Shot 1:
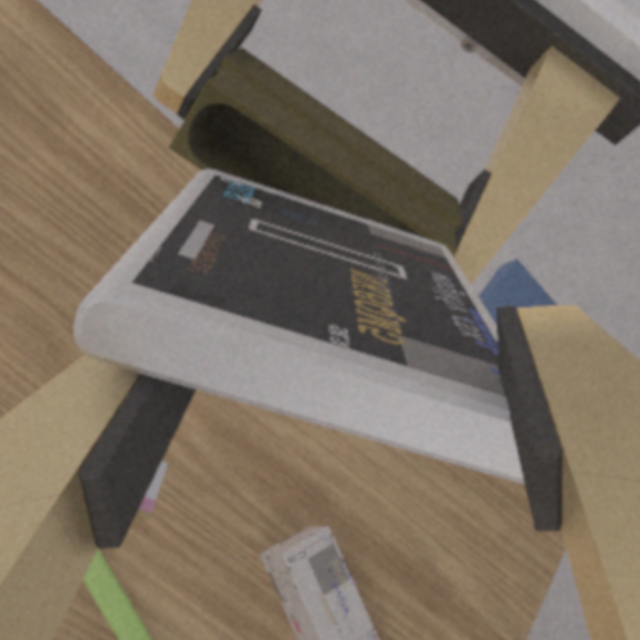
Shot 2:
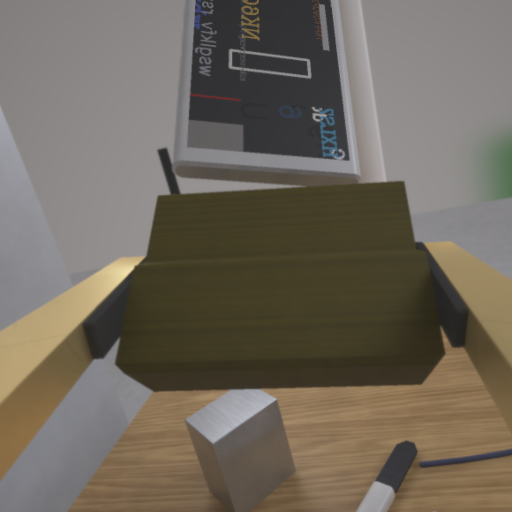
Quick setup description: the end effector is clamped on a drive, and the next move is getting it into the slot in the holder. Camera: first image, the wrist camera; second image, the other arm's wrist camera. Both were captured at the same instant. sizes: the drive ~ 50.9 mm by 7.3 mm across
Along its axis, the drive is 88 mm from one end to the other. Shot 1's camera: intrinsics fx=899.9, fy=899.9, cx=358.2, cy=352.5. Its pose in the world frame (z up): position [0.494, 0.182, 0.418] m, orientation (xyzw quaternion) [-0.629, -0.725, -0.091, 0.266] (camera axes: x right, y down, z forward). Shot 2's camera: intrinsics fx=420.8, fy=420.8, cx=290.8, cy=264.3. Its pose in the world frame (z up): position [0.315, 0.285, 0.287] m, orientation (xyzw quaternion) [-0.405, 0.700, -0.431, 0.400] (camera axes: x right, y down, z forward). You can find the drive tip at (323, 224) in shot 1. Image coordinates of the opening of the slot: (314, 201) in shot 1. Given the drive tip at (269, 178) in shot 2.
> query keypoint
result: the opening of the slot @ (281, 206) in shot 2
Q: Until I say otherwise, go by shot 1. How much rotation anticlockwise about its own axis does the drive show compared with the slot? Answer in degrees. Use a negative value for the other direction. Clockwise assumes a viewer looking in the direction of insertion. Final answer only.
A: 16
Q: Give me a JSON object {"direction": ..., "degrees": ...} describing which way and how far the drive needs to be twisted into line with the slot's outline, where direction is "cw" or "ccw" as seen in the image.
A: {"direction": "cw", "degrees": 16}
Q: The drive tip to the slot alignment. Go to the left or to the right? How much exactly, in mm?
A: 3.1 mm left
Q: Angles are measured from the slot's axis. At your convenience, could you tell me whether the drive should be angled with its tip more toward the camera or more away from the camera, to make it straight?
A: Toward
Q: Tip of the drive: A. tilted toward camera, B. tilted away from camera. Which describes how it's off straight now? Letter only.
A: B
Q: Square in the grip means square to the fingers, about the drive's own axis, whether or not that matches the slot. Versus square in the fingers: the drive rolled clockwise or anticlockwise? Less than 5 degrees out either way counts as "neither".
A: Clockwise
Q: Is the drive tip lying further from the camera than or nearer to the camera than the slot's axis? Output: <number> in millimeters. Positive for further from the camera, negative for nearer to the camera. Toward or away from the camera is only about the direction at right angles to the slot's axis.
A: 1.0
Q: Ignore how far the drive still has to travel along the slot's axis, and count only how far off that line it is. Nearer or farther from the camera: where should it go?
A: nearer
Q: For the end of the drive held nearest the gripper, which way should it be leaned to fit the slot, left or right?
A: left
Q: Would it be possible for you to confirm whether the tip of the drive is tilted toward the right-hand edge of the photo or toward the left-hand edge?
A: It is tilted toward the left-hand edge.
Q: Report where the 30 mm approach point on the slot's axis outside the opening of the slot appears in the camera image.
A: (297, 245)
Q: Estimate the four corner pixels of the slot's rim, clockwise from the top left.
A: (210, 91), (447, 253), (410, 302), (177, 146)
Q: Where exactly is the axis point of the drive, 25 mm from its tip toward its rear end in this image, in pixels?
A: (324, 254)
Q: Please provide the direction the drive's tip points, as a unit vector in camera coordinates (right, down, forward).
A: [-0.04, -0.33, 0.94]
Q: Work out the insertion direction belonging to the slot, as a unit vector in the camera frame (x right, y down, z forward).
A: [0.05, -0.41, 0.91]
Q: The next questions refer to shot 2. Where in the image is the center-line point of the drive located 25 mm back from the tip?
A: (267, 105)
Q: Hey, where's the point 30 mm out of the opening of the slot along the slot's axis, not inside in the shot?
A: (282, 123)
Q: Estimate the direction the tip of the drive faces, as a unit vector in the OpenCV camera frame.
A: [0.05, 0.92, -0.38]
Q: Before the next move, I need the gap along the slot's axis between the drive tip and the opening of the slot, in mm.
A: 10.0
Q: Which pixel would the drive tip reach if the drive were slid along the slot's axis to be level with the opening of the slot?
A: (269, 208)
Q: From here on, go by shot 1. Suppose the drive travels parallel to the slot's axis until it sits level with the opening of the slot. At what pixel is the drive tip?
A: (327, 211)
